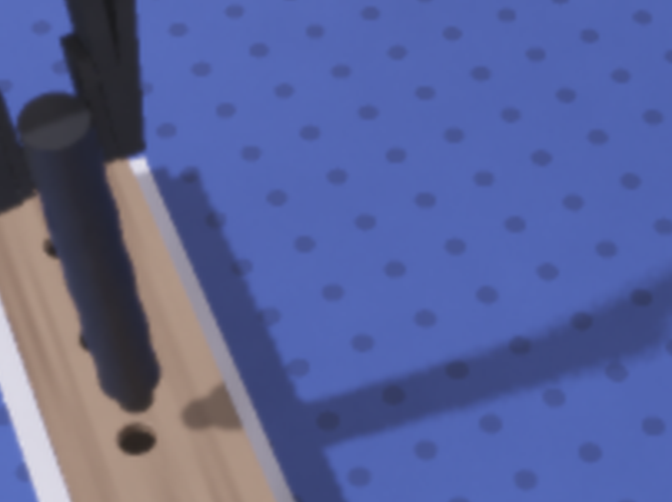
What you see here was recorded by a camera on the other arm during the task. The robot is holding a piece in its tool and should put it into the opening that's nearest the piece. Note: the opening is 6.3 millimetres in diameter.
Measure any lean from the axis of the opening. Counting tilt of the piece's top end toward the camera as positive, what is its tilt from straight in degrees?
5°
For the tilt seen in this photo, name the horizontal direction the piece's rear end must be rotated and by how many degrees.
Right, 3°
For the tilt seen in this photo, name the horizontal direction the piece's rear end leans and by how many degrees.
Left, 3°
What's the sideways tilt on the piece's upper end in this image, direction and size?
Left, 3°
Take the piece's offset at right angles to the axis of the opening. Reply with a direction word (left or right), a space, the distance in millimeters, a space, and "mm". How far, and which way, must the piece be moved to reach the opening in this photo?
left 1.1 mm
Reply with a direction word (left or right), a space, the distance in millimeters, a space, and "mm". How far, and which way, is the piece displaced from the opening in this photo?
right 1.1 mm
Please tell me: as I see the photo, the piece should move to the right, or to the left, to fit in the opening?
To the left
